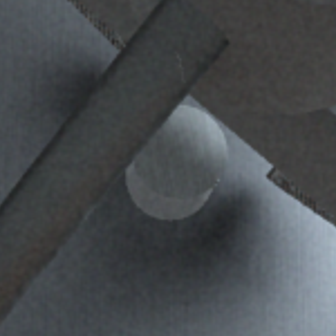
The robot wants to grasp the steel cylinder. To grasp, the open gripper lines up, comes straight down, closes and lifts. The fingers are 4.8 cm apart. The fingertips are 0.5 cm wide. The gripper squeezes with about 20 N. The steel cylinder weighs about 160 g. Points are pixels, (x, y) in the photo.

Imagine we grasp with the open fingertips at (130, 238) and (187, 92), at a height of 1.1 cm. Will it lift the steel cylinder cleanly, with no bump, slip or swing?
Yes
